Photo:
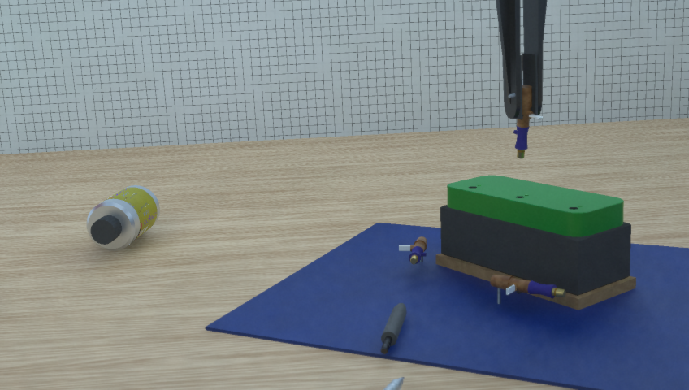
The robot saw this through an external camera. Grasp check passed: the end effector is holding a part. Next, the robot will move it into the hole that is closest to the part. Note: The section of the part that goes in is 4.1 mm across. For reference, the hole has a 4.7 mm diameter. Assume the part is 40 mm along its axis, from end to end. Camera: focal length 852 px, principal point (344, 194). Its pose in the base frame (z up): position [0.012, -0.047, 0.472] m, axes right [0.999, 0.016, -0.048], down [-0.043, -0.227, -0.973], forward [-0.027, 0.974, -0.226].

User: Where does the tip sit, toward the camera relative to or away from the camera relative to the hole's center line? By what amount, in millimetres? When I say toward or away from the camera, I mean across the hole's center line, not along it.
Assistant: Can't tell exactly from this view: probably between 4 mm toward and 7 mm away. A closer look or another angle would help.

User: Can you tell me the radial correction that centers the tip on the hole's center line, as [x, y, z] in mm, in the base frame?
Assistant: [-0.7, -2.1, 0.0]

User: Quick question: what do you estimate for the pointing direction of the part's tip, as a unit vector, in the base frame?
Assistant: [-0.04, 0.15, -0.99]

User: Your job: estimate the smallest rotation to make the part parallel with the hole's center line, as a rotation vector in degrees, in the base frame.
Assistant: [-9, -2, 0]

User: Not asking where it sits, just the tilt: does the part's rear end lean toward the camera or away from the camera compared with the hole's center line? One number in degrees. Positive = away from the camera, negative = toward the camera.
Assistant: -8.3

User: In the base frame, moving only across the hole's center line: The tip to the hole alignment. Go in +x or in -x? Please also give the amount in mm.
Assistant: -x, 1 mm

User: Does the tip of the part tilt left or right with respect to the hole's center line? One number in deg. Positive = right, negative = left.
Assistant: -4.0

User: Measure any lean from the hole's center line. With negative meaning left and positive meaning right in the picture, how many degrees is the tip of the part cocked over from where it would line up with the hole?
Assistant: -4.0°
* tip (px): (520, 157)
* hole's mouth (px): (520, 197)
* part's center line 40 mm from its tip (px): (525, 86)
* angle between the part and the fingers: 10.7°
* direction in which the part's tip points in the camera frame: [0.01, 0.93, 0.37]
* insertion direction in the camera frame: [0.05, 0.97, 0.23]
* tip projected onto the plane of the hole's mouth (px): (520, 196)
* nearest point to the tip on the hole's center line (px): (520, 158)
